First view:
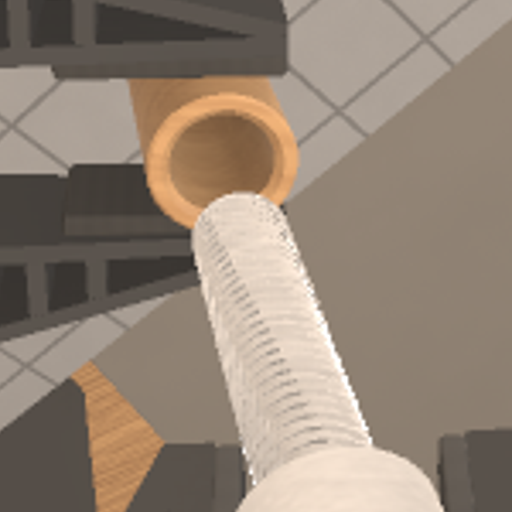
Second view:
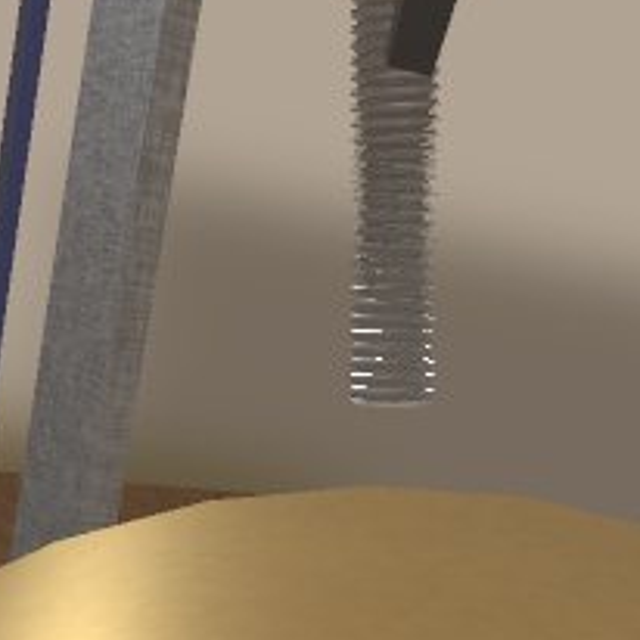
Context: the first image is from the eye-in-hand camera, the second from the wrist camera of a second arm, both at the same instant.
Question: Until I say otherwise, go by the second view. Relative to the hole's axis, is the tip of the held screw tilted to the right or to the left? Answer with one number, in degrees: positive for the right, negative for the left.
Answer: 0
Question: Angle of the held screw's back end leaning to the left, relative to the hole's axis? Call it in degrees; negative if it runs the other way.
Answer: 0
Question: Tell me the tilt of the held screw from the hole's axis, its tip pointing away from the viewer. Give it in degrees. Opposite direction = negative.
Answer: 0
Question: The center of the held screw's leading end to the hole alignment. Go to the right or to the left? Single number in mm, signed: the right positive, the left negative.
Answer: -2.1
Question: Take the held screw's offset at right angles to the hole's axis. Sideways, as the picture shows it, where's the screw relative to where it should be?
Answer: Too far right
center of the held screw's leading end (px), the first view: [239, 233]
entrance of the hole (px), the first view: [223, 167]
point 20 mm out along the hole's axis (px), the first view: [252, 257]
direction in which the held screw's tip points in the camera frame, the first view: [-0.17, -0.36, 0.92]
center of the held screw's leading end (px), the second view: [391, 403]
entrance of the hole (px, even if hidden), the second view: [371, 502]
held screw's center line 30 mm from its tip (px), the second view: [394, 125]
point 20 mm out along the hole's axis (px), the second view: [372, 325]
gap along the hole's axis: 11.3 mm
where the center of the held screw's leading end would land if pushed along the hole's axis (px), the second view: [389, 502]
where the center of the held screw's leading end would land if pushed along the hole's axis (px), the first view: [223, 184]
